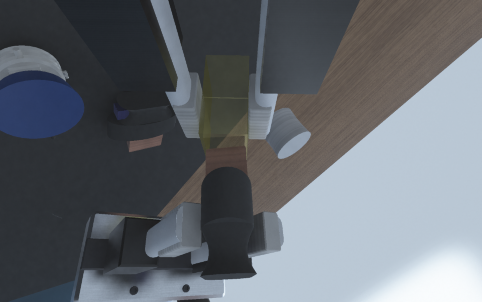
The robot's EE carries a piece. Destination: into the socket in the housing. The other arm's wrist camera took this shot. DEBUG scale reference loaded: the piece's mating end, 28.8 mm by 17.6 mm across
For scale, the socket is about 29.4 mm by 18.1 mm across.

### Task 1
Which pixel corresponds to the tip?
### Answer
(225, 159)
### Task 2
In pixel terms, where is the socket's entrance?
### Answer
(225, 149)
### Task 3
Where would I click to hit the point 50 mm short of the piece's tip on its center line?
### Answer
(228, 272)
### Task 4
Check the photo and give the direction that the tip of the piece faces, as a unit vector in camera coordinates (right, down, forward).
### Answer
[-0.05, -0.89, 0.46]
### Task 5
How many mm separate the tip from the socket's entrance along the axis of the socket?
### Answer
3.2 mm
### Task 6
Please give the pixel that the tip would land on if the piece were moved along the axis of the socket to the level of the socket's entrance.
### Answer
(225, 153)
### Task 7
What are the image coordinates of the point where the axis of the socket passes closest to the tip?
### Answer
(224, 155)
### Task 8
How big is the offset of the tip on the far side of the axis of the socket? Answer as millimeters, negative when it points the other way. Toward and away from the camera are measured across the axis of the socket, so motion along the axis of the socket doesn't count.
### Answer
+4.7
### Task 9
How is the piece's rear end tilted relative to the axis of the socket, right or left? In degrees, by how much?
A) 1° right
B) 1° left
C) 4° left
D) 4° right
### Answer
D
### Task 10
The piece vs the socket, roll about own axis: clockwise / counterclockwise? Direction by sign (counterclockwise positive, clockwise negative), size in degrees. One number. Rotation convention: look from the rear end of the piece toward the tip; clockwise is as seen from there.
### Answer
-3
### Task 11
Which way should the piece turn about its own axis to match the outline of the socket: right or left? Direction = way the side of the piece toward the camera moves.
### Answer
left
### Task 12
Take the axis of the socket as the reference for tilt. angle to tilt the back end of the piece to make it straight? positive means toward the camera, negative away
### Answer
-4°
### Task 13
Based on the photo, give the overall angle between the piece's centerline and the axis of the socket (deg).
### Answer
6°
